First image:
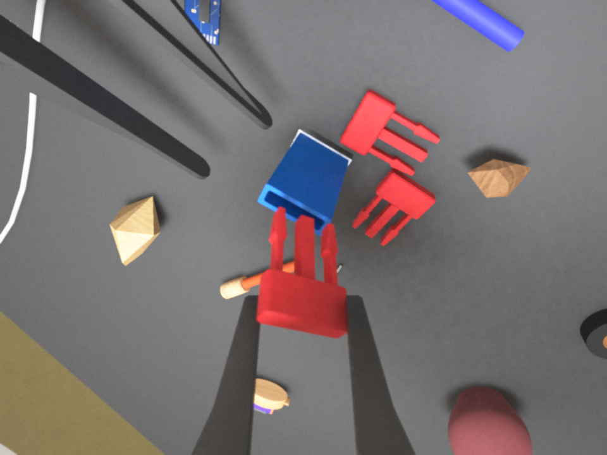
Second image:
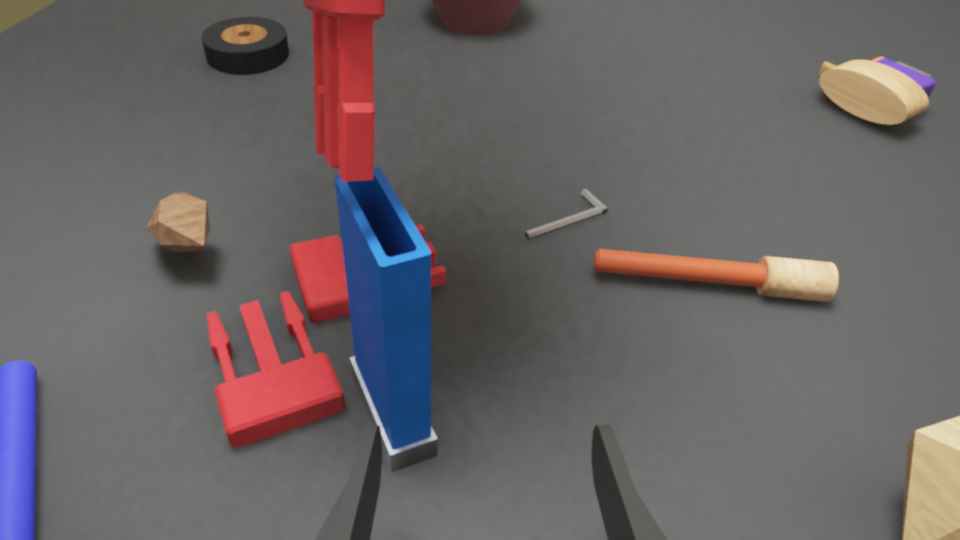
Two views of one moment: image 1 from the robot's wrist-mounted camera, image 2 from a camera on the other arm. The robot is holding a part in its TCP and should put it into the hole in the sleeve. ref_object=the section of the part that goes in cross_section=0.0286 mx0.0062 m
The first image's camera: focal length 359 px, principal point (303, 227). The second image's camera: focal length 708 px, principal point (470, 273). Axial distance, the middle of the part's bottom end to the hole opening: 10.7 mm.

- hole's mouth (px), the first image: (294, 210)
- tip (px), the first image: (304, 220)
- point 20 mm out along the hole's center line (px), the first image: (282, 236)
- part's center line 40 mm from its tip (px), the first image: (304, 308)
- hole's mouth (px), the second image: (379, 212)
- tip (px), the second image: (342, 164)
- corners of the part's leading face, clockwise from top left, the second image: (315, 151), (343, 150), (374, 179), (342, 181)
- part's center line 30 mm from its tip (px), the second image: (340, 11)
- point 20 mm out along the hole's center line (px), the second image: (374, 132)
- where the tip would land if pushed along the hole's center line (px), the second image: (347, 205)
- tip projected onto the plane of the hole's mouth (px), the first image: (309, 207)

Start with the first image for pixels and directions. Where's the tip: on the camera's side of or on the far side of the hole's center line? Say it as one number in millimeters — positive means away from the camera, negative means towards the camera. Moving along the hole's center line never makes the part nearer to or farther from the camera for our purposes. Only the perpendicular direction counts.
-5.2

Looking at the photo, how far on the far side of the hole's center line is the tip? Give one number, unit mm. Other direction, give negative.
-5.2

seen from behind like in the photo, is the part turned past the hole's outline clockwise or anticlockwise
clockwise

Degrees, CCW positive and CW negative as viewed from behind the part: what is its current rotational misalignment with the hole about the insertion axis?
-2°

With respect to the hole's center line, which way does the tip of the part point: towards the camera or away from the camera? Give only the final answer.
towards

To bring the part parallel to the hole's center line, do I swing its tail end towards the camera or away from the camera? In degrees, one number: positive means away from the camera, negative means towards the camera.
-12

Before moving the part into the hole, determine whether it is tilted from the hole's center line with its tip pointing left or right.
left

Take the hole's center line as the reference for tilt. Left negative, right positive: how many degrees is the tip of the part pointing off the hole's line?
-17°

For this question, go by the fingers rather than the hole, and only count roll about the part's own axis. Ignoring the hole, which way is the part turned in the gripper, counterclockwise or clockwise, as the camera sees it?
It's turned clockwise in the gripper.

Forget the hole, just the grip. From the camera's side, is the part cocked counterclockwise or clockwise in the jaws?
clockwise

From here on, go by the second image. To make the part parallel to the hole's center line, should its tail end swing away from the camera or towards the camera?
towards

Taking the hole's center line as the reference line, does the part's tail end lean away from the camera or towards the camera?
away

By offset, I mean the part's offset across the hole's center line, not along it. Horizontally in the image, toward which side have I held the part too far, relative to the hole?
The left.

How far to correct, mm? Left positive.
-6.9 mm
